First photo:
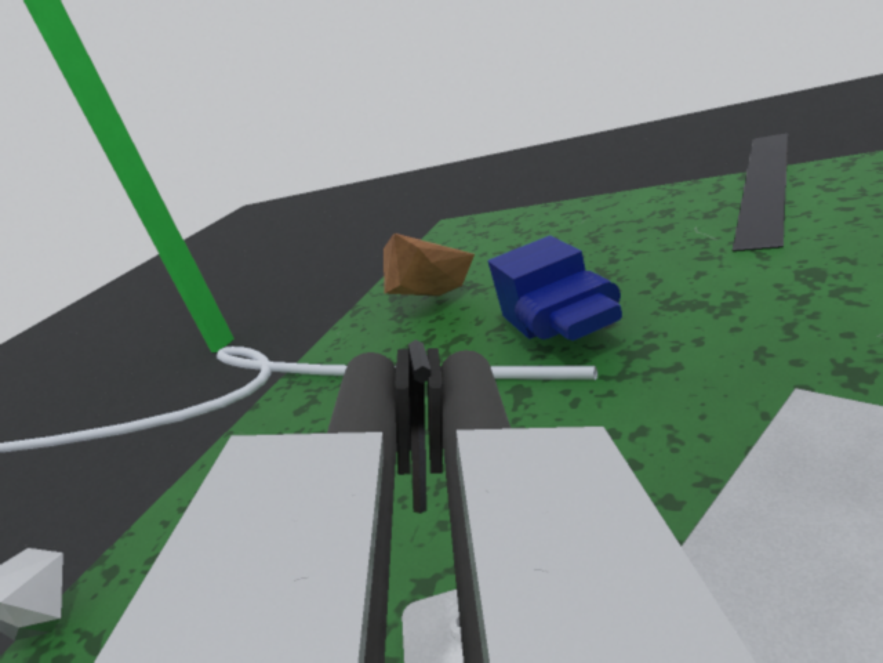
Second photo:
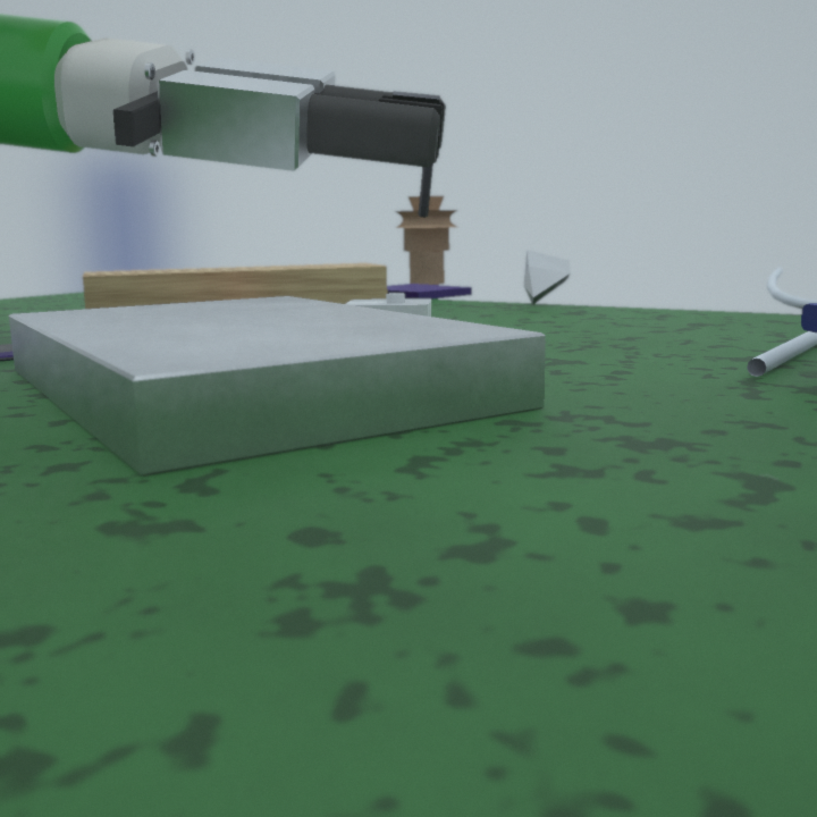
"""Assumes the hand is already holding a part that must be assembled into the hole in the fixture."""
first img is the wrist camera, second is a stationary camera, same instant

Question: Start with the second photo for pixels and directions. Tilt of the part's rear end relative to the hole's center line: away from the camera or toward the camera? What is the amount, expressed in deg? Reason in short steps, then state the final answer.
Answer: If it were straight, the part would be seen about 90° from end-on
It's seen about 73° from end-on
Its rear end leans 90 - 73 = 17° toward the camera, so its tip points away from the camera
Answer: 17° toward

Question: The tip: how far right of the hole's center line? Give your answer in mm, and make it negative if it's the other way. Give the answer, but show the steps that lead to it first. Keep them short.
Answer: Tip at (422, 216), hole at (395, 294)
Gap along the axis ≈ 25.5 mm
Pushed straight in, it lands at (423, 293)
Its miss has a component of 28.4 px right
Scale that way ≈ 2.95 px/mm
Offset = 28.4 / 2.95 = 9.6 mm
Answer: 9.6

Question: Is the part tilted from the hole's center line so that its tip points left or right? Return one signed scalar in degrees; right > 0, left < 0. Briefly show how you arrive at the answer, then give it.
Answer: Tip at (422, 216)
30 mm back along its center line: (432, 123)
If it were straight, that would be at (421, 122)
The difference has a component of 9.6 px right
At about 3.12 px/mm, that's 9.6 / 3.12 = 3.1 mm
Its rear end leans asin(3.1 / 30) = 6° that way, so its tip points left
Answer: -6
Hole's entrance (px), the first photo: (462, 620)
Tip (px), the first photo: (419, 509)
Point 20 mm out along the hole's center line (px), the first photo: (437, 558)
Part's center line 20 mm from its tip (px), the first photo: (418, 427)
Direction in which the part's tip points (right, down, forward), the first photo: [0.01, 0.95, 0.31]
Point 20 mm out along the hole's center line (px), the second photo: (394, 233)
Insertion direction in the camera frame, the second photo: [0.02, 0.98, 0.21]
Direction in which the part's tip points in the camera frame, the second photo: [-0.09, 0.86, 0.49]
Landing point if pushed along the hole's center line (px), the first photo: (452, 588)

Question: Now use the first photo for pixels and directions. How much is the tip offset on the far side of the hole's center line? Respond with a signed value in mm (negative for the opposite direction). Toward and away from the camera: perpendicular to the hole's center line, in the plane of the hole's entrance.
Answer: 9.6
